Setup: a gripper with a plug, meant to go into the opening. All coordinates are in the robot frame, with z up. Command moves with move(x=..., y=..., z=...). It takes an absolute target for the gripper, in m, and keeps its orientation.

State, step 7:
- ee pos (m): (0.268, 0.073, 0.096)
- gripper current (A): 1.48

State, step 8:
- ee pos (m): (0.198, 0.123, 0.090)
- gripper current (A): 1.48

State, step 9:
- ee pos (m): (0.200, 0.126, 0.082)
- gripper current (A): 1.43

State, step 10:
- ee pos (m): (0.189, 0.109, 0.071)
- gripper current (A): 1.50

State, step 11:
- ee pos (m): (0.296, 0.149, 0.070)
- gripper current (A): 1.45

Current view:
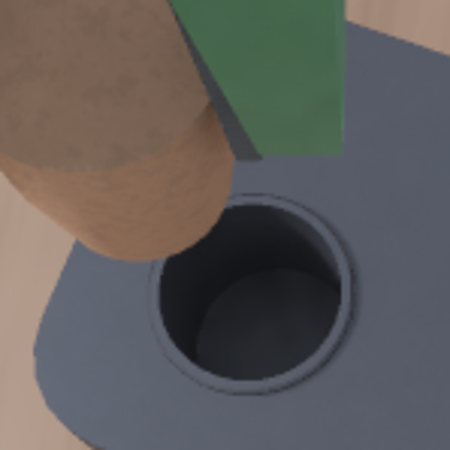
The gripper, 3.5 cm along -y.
move(x=0.296, y=0.114, z=0.070)
